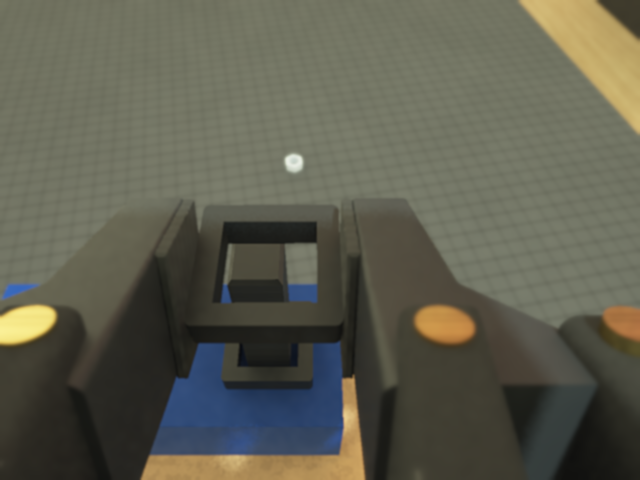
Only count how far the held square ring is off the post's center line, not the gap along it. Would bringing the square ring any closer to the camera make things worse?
Yes

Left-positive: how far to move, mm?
1.7 mm

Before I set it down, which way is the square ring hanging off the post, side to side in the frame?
Right
